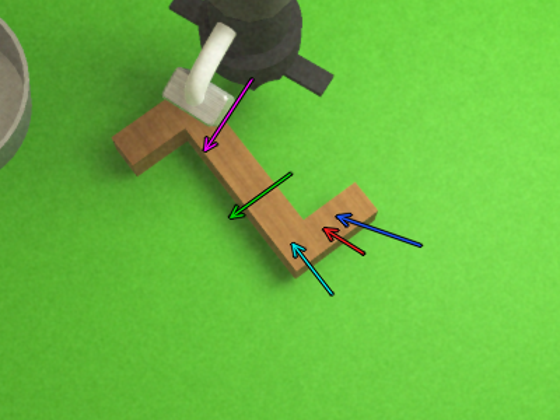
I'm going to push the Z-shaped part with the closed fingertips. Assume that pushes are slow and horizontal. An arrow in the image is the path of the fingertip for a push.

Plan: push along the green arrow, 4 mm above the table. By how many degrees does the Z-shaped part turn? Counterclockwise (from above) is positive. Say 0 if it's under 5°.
-18
